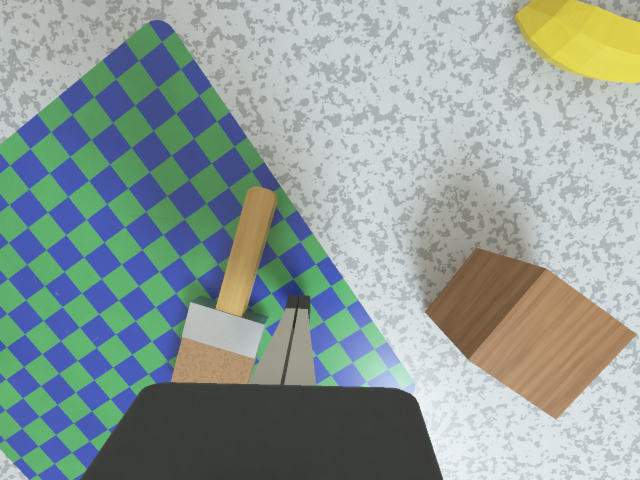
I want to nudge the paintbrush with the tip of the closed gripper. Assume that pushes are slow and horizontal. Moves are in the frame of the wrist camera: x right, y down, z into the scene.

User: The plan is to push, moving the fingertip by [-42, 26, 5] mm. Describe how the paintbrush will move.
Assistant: It slides, and turns clockwise by about 15° (seen from above).
